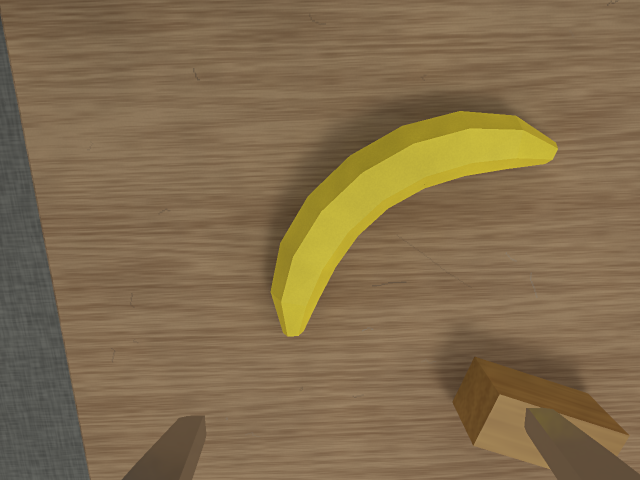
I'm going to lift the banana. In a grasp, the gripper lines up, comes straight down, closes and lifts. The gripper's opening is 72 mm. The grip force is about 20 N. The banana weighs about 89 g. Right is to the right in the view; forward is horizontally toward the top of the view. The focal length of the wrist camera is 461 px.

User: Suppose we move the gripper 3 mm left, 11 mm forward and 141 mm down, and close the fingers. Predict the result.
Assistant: It's held firmly, and lifts cleanly.

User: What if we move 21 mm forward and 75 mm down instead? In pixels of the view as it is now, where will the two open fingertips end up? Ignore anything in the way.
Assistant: (248, 245) and (442, 241)

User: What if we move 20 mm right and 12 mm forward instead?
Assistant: (295, 375) and (624, 367)

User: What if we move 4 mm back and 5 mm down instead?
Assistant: (211, 427) and (514, 420)
